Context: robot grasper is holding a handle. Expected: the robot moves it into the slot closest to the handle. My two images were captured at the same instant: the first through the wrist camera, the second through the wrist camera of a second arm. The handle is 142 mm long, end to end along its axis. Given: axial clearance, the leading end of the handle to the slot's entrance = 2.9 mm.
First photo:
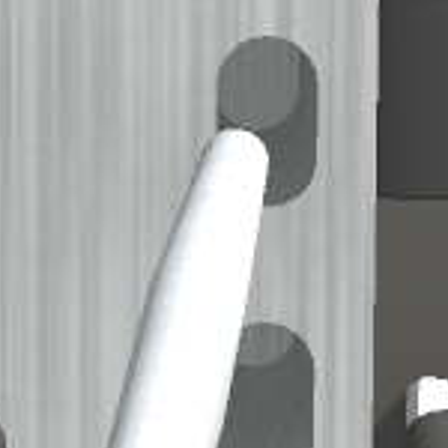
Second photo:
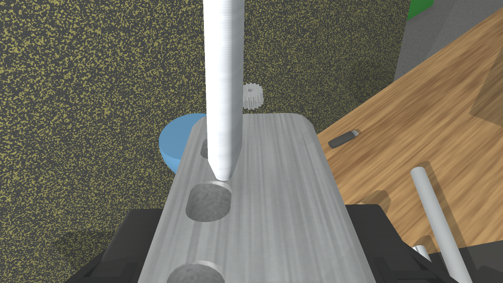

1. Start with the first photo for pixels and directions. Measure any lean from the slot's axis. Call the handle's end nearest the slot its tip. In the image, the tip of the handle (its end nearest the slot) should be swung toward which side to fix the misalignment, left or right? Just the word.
left

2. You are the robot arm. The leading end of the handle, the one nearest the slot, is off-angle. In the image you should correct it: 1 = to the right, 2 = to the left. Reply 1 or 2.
2

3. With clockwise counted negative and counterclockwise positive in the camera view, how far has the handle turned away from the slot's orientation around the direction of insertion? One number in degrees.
-10.2°

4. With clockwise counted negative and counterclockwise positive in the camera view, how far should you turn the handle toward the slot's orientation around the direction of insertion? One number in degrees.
+10.2°

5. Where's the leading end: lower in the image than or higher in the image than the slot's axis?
lower

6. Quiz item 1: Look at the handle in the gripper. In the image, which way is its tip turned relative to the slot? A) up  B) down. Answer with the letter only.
B
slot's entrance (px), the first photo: (266,122)
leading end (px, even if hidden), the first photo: (229,191)
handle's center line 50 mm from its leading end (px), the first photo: (194,324)
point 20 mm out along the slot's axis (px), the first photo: (274,171)
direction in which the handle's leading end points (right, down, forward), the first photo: [0.04, -0.06, 1.00]
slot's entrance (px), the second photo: (209,199)
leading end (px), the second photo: (225,171)
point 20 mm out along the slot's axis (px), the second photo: (200,88)
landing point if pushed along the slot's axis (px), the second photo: (226,185)
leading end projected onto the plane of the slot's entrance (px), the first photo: (229,183)
